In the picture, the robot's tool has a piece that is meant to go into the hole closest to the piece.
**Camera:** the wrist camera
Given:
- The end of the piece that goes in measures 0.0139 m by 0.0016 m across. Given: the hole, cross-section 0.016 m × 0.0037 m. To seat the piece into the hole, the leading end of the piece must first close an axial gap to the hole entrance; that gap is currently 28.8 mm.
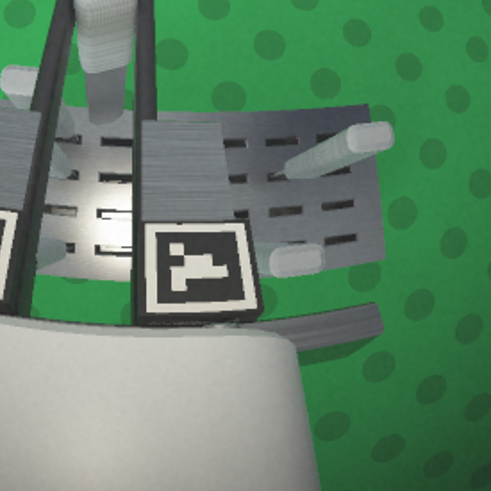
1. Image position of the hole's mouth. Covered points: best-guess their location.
(118, 142)
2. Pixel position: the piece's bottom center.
(105, 122)
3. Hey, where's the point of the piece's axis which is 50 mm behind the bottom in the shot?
(105, 75)
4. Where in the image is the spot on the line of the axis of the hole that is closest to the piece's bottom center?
(117, 130)
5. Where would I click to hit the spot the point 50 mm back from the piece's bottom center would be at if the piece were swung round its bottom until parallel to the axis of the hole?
(99, 91)
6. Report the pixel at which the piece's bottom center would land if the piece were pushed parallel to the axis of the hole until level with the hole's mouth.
(108, 135)
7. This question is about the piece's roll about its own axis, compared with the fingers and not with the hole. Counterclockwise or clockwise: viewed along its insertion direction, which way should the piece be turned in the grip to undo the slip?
It should be turned clockwise in the grip.
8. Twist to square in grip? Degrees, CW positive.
+20°
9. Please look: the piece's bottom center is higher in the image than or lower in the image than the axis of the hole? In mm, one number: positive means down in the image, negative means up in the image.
-3.3
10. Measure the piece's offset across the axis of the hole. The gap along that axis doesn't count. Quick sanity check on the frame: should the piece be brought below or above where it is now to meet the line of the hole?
Below
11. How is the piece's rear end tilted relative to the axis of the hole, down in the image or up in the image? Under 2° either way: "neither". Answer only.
Up
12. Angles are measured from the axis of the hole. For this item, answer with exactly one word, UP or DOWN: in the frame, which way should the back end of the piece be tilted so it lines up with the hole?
DOWN
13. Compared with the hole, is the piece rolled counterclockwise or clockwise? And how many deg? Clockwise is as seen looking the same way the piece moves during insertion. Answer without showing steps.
Counterclockwise, 20°
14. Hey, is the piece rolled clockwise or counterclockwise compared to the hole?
Counterclockwise
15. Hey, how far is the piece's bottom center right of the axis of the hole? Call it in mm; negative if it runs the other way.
-5.0
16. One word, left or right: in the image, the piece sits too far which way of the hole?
left
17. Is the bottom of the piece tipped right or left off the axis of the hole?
Left
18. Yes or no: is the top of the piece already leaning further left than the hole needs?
no
